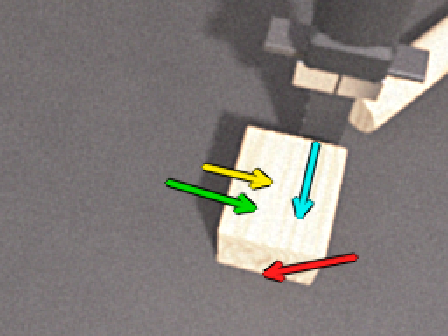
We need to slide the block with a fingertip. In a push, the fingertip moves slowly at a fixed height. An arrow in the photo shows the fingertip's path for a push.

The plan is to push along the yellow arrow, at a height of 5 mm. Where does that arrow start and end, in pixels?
From (205, 167) to (268, 182)

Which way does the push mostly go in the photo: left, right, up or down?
right

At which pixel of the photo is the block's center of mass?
(279, 207)

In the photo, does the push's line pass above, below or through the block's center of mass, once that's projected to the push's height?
Above it

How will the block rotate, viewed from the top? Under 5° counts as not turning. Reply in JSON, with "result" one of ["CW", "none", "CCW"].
{"result": "CW"}
